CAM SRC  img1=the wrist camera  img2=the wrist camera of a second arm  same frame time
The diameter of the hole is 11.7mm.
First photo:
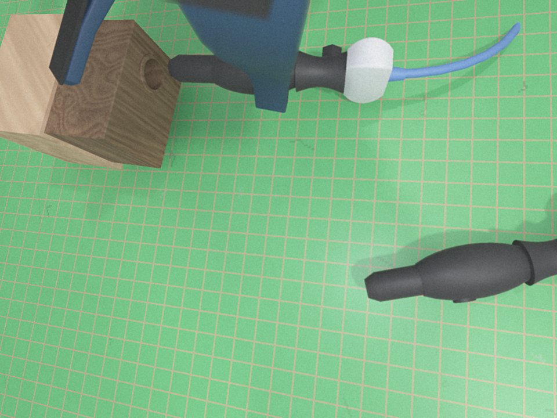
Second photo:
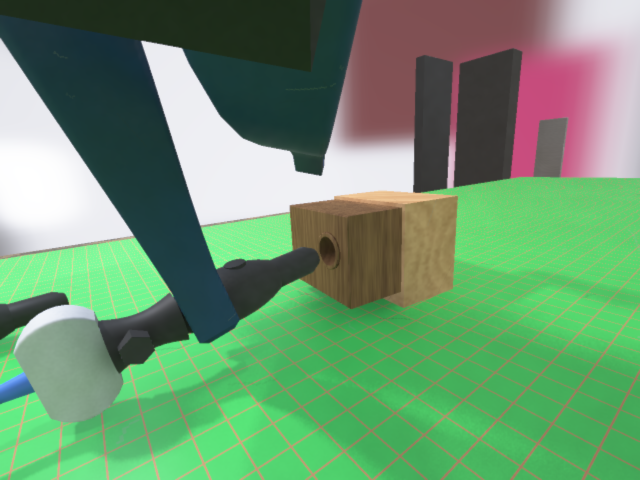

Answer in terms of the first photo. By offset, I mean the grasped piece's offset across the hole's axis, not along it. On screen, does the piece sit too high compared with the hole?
Yes

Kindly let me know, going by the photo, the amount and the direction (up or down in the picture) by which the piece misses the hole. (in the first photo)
Up, 2.5 mm

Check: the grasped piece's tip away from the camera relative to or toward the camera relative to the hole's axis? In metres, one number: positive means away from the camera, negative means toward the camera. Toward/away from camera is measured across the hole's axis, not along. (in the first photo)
0.0014

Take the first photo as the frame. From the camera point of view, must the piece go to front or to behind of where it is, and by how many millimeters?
To front, 1.4 mm

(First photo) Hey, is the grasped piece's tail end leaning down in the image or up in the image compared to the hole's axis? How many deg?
up, 1 degree

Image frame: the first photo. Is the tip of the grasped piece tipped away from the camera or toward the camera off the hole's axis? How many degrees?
toward, 10 degrees

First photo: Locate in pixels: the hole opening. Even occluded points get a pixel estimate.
[153, 74]

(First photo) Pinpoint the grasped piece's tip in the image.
[171, 68]

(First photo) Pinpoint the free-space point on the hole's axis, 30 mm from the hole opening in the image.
[221, 77]

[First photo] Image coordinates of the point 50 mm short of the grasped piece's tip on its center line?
[298, 71]

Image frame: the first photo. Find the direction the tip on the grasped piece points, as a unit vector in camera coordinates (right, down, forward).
[-0.99, -0.08, 0.13]

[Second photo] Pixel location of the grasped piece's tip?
[314, 256]

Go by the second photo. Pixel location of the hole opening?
[327, 251]

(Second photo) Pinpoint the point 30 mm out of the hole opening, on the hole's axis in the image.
[254, 267]

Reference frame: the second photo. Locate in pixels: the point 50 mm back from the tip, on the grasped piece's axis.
[177, 316]

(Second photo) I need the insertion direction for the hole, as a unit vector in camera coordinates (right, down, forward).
[0.85, -0.17, 0.51]

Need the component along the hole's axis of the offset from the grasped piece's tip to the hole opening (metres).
0.0076 m

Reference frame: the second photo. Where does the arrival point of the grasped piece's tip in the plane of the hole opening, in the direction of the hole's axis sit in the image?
[331, 252]

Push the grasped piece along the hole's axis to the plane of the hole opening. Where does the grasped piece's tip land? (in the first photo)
[155, 67]
